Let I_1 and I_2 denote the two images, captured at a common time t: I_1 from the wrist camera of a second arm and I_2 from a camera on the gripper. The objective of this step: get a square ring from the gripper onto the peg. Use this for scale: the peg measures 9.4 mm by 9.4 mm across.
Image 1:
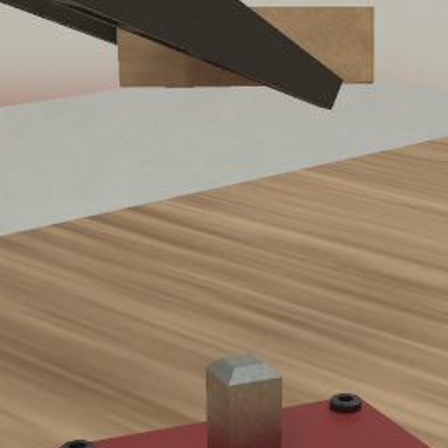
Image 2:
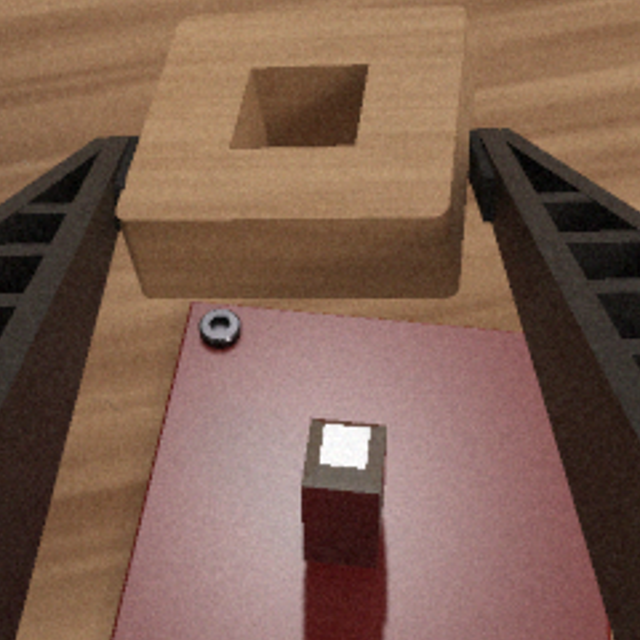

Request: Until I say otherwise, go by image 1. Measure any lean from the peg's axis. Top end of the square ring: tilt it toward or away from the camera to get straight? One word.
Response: toward
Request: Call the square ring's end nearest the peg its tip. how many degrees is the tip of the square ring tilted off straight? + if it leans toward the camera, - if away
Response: +9°
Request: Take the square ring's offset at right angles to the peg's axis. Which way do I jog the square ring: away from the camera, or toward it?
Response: toward
